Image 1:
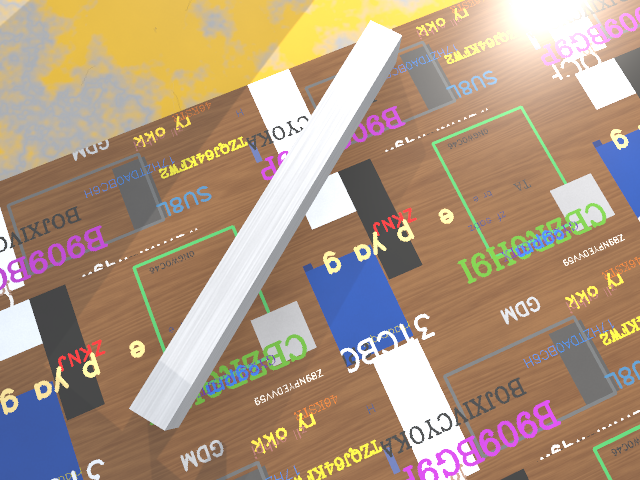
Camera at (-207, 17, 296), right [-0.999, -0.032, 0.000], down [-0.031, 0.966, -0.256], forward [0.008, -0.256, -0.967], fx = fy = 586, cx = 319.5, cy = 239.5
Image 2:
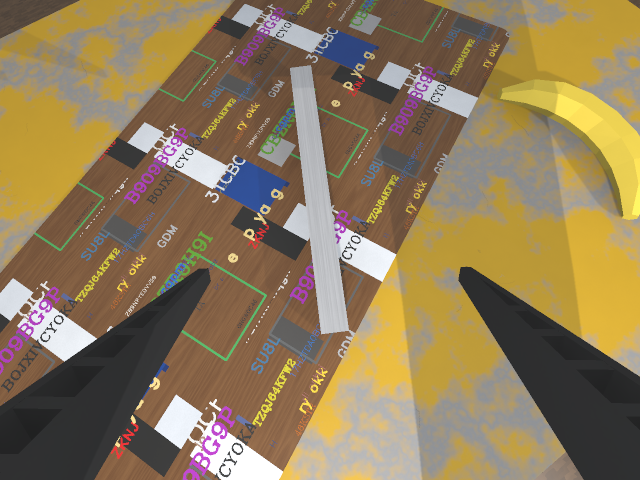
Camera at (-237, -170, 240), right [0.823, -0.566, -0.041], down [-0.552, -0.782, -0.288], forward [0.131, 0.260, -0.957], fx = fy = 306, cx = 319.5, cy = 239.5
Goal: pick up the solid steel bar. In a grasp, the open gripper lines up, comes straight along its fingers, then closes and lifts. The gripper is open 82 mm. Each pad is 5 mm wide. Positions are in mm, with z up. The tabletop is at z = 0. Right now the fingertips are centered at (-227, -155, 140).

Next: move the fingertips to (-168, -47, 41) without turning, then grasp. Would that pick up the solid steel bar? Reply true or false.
false

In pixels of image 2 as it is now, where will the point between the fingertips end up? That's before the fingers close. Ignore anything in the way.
(313, 137)

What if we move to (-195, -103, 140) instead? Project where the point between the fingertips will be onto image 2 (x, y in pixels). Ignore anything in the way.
(322, 117)

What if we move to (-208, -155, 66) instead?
(359, 279)
